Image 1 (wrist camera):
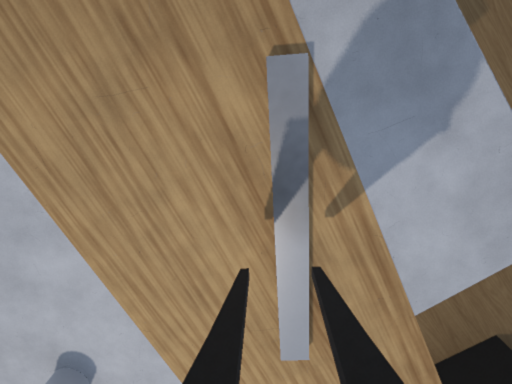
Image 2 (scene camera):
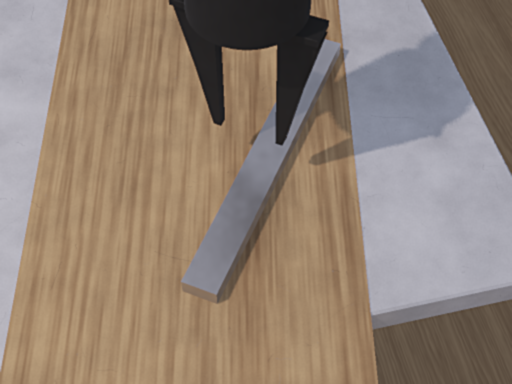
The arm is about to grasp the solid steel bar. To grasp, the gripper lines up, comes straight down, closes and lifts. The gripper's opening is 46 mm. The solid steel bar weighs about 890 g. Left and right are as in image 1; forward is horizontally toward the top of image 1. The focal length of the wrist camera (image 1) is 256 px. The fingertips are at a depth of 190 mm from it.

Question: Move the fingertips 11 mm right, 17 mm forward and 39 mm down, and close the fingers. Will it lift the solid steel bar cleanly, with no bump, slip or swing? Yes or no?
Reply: Yes

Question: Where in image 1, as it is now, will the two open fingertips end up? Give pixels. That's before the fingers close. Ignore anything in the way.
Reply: [265, 228] and [318, 226]

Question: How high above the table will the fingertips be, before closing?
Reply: 7 mm
